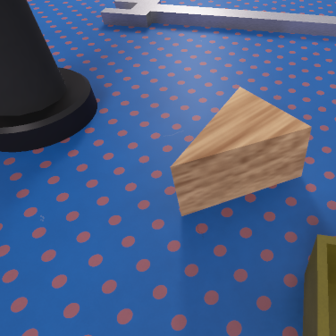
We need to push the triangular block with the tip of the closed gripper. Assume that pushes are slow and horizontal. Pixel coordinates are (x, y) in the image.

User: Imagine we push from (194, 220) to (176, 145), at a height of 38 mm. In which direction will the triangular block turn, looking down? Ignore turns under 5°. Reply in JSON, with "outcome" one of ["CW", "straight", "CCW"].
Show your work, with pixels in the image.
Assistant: In the image, it goes mostly up.
The center of mass is at (243, 149). Projected to the push's height, it's at (243, 128).
The push's line passes left of the center of mass.
Pushing up, left of the center of mass, turns it clockwise.
Answer: {"outcome": "CW"}
